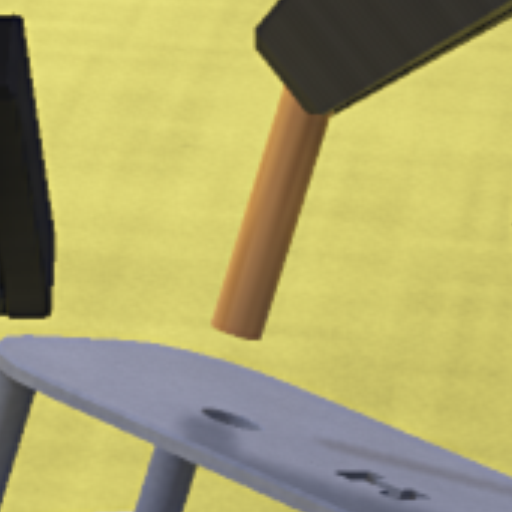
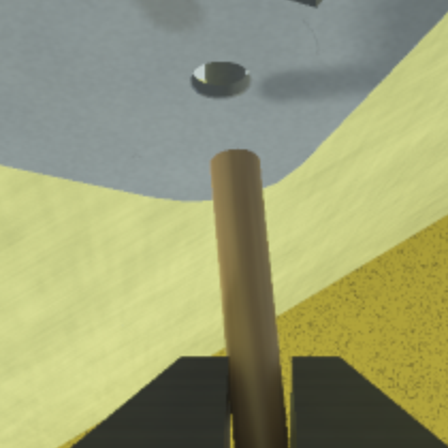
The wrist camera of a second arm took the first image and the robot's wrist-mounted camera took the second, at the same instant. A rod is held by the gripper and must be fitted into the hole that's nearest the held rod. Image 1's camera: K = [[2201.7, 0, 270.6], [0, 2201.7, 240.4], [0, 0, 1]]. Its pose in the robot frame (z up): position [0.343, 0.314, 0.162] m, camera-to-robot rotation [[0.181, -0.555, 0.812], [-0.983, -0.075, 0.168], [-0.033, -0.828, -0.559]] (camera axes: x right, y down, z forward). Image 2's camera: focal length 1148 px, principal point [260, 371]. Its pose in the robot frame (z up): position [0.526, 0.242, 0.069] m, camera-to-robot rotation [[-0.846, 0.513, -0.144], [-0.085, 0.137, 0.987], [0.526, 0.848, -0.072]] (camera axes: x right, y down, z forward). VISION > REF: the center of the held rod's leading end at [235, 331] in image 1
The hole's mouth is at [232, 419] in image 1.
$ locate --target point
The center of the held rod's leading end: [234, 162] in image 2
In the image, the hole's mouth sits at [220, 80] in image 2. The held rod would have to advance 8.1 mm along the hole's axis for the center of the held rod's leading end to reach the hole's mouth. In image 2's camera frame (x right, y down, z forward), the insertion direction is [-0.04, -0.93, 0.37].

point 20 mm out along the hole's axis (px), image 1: [297, 214]
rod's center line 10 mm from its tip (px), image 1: [267, 228]
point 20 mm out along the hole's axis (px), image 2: [226, 262]
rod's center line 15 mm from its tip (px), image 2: [247, 301]
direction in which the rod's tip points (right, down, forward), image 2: [-0.09, -0.93, 0.37]
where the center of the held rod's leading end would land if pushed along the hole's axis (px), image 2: [232, 93]
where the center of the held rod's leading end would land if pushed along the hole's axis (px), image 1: [209, 414]
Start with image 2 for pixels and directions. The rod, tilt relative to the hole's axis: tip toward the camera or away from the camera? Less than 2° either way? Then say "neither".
neither
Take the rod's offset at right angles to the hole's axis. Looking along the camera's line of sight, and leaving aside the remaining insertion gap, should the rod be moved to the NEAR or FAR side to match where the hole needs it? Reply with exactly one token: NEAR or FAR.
NEAR
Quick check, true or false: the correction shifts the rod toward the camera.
True
